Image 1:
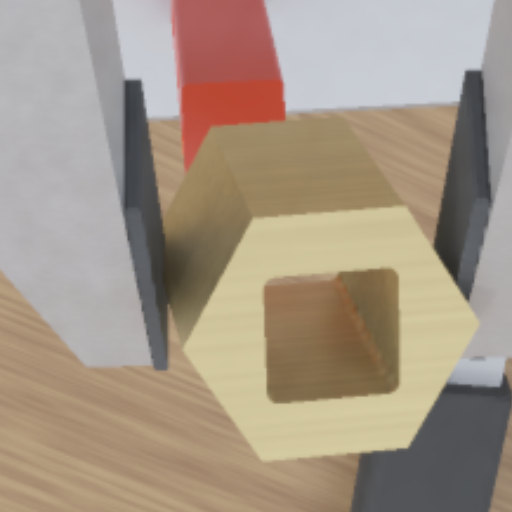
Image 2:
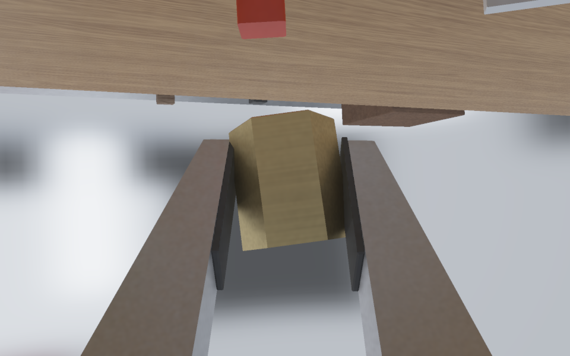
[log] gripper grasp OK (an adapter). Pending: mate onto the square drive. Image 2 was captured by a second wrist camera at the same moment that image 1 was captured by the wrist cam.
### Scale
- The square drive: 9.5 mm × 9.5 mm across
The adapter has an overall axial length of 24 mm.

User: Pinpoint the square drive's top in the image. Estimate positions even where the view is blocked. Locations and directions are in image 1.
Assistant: (234, 130)

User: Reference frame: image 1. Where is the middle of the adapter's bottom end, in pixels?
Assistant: (280, 229)

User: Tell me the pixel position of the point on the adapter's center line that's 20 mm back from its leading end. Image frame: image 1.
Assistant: (321, 314)

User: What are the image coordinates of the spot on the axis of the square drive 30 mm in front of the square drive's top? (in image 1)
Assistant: (256, 268)

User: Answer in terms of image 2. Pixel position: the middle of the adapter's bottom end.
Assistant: (281, 124)

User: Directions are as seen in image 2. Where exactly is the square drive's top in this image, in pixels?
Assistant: (262, 30)

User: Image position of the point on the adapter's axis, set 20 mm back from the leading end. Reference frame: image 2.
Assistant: (294, 221)

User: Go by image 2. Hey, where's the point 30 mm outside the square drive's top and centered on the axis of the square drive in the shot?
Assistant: (270, 177)

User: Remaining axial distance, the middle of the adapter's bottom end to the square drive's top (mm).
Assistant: 19.3 mm

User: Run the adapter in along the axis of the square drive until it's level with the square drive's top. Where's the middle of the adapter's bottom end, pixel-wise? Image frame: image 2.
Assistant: (276, 32)

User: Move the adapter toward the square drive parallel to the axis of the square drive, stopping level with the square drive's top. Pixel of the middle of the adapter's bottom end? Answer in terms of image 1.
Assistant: (263, 144)

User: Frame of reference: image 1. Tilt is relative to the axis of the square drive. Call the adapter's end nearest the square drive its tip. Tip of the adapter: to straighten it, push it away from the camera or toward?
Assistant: Toward

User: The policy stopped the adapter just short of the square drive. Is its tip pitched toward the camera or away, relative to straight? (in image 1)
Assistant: Its tip is pitched away from the camera.

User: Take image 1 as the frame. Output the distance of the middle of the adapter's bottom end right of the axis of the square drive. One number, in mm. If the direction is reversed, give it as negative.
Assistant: 2.5

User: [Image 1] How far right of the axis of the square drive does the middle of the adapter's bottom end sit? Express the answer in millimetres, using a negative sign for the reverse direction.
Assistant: 2.5

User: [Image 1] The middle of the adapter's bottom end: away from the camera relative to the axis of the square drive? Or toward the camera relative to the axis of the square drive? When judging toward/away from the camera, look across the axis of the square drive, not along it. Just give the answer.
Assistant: Away

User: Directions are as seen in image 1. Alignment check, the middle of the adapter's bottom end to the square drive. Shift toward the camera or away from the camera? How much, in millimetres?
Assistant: Toward, 1.9 mm

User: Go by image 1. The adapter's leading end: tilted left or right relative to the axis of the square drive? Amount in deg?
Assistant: Left, 5°

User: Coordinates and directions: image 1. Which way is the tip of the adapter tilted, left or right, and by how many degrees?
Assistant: Left, 5 degrees

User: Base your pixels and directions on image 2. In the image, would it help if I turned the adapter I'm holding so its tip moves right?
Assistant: Yes

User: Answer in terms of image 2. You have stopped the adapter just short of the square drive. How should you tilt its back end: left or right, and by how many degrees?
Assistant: Left, 4°
